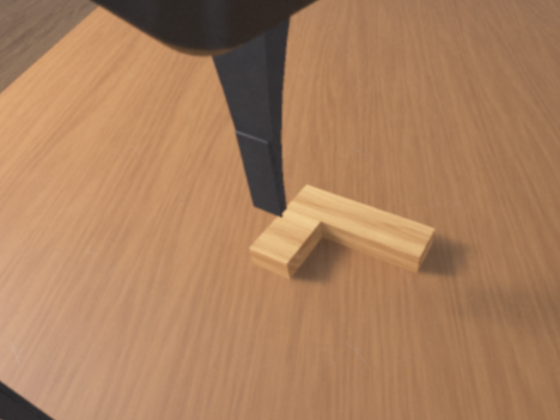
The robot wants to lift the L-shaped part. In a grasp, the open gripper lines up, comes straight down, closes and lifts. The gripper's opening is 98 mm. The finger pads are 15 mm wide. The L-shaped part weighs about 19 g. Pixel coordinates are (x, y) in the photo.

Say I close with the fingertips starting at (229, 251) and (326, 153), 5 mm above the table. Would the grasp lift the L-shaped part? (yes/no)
no
